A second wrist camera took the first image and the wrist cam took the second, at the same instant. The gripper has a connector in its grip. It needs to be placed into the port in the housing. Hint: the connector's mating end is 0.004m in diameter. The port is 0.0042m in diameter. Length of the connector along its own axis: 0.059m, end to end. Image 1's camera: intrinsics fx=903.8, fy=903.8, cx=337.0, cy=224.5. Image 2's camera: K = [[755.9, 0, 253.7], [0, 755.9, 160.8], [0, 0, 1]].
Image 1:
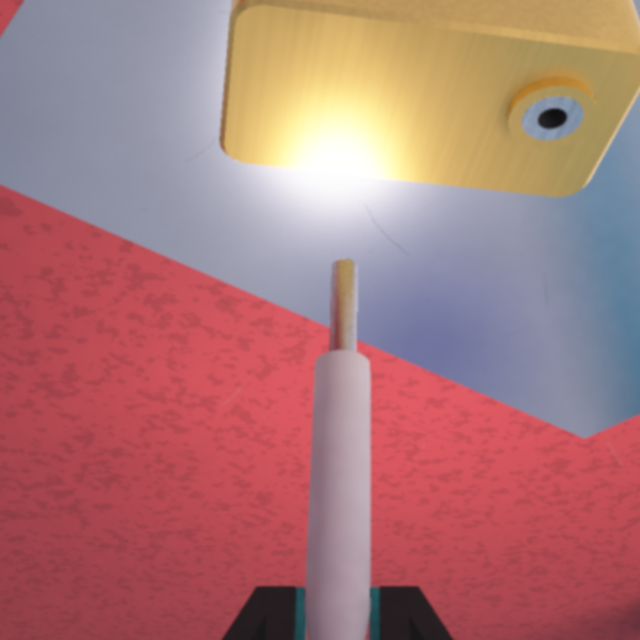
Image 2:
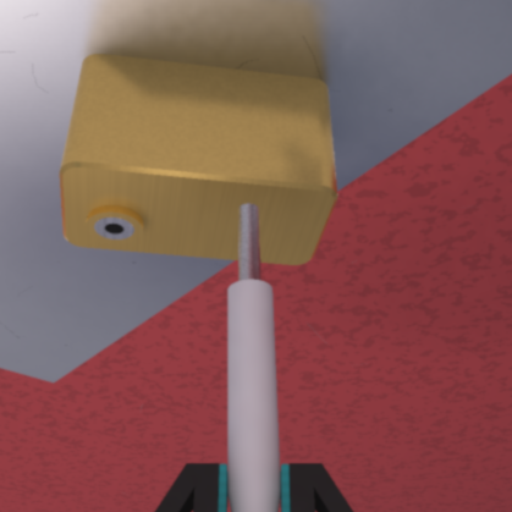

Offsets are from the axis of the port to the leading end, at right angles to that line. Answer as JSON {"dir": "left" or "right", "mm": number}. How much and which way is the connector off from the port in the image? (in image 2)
{"dir": "right", "mm": 26.9}

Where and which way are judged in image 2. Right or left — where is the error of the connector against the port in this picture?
Right

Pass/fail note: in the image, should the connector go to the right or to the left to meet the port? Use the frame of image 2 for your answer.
To the left

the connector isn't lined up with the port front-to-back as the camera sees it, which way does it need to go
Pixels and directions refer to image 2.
back, away from the camera
